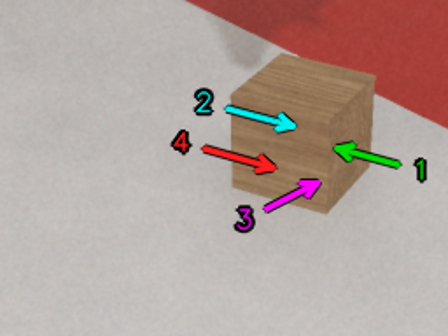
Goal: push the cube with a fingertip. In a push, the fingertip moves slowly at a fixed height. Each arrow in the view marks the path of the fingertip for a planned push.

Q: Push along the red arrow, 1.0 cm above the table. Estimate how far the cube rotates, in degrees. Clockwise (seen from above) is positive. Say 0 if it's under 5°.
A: -15
